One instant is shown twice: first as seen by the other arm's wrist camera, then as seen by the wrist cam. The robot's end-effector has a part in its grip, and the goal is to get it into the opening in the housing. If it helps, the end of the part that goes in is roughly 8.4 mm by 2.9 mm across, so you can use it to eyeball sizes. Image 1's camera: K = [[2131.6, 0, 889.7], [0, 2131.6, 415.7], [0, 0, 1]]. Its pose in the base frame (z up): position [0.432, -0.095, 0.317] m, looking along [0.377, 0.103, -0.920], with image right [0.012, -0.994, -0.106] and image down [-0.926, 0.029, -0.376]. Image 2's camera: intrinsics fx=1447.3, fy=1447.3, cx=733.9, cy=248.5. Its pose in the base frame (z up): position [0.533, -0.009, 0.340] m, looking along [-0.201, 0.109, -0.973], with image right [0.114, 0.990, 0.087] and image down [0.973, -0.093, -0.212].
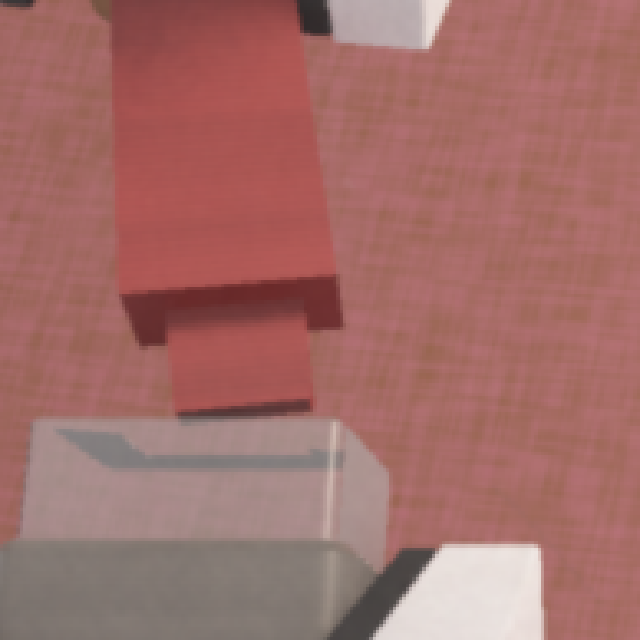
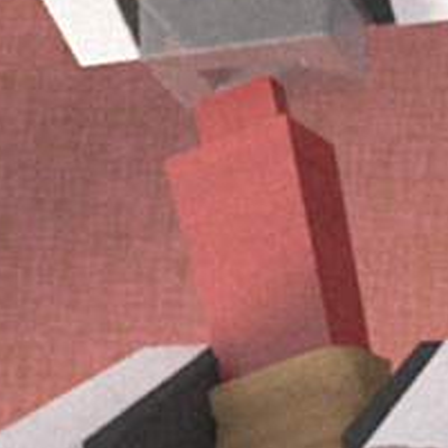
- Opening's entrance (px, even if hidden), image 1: (218, 444)
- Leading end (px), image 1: (245, 412)
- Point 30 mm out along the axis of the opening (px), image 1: (257, 11)
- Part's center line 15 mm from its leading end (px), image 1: (225, 193)
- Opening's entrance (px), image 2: (257, 75)
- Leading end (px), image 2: (238, 92)
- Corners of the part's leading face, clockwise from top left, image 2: (195, 101), (266, 73), (280, 82), (211, 110)
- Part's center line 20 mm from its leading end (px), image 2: (278, 274)
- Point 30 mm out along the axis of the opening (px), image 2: (264, 362)
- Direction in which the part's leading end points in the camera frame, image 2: [-0.29, -0.91, 0.29]
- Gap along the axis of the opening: 1.9 mm
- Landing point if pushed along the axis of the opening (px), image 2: (238, 74)
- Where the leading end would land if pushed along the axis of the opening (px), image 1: (243, 441)

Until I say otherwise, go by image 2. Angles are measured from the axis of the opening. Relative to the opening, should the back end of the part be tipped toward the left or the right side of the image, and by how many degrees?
Toward the left side, 9.6 degrees

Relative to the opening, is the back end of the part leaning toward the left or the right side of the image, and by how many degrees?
Toward the right side, 9.6 degrees

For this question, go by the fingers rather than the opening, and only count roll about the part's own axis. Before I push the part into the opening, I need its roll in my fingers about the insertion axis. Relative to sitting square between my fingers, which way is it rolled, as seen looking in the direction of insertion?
Counterclockwise

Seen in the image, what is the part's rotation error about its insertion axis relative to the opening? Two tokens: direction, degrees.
anticlockwise 11.3

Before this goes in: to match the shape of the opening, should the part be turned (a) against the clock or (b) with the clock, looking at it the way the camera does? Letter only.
b
